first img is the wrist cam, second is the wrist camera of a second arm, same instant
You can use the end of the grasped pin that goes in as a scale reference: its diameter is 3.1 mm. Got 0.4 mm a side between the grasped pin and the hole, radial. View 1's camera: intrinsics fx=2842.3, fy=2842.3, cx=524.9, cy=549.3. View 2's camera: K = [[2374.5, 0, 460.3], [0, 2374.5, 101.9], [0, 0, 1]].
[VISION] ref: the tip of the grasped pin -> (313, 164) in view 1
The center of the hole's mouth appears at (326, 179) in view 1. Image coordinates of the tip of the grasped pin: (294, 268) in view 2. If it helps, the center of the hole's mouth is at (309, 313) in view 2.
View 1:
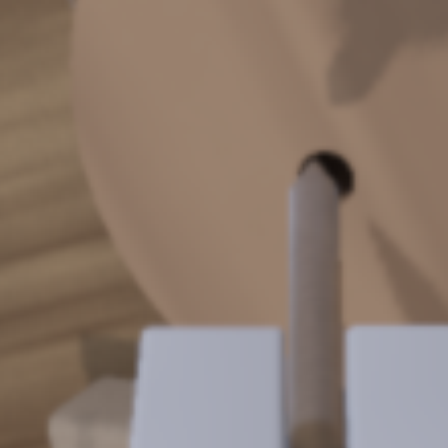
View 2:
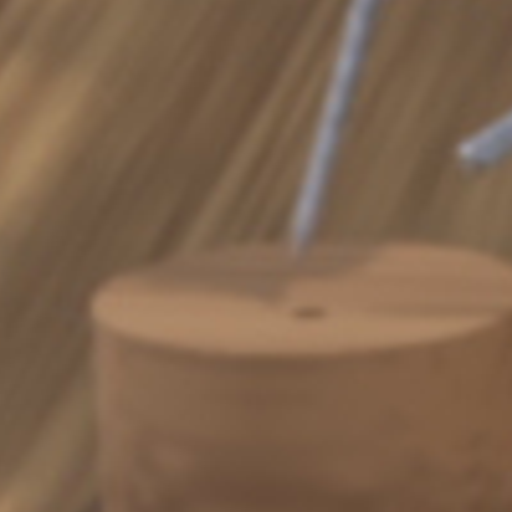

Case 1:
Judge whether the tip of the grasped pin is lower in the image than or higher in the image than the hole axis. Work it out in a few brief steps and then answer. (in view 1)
Tip at (313, 164), hole at (326, 179)
Gap along the axis ≈ 4.6 mm
Pushed straight in, it lands at (327, 148)
Its miss has a component of 31.0 px toward the top of the picture
Scale that way ≈ 15.17 px/mm
Offset = 31.0 / 15.17 = 2.0 mm
Final answer: higher

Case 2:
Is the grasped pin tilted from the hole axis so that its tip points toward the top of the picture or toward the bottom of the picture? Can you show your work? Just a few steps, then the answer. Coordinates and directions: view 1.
Tip at (313, 164)
30 mm back along its center line: (317, 401)
If it were straight, that would be at (202, 287)
The difference has a component of 117.4 px toward the bottom of the picture
At about 17.84 px/mm, that's 117.4 / 17.84 = 6.6 mm
Its back end leans asin(6.6 / 30) = 13° that way, so its tip points toward the top of the picture
Final answer: up

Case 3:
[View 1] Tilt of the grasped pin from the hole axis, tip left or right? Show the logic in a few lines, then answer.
Tip at (313, 164)
30 mm back along its center line: (317, 401)
If it were straight, that would be at (202, 287)
The difference has a component of 105.9 px right
At about 18.17 px/mm, that's 105.9 / 18.17 = 5.8 mm
Its back end leans asin(5.8 / 30) = 11° that way, so its tip points left
Final answer: left
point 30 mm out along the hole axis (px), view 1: (220, 301)
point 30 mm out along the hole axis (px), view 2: (299, 32)
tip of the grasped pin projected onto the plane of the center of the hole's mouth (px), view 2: (295, 310)

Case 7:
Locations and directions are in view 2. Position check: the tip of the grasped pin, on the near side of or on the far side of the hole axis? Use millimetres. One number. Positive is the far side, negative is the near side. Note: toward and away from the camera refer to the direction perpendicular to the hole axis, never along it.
+1.5

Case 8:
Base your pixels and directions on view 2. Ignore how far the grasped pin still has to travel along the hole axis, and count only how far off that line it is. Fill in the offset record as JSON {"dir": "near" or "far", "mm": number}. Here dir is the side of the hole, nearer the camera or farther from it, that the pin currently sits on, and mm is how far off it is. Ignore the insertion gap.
{"dir": "far", "mm": 1.5}
